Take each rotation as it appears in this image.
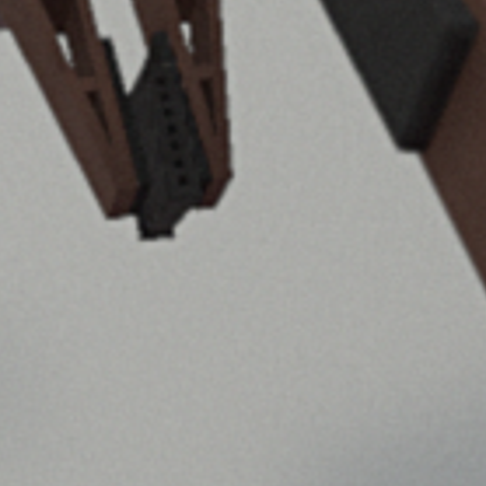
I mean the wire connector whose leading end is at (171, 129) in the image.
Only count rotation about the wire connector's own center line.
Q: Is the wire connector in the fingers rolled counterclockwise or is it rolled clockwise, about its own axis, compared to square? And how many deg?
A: Clockwise, 2.3 degrees
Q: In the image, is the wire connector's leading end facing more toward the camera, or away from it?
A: Toward
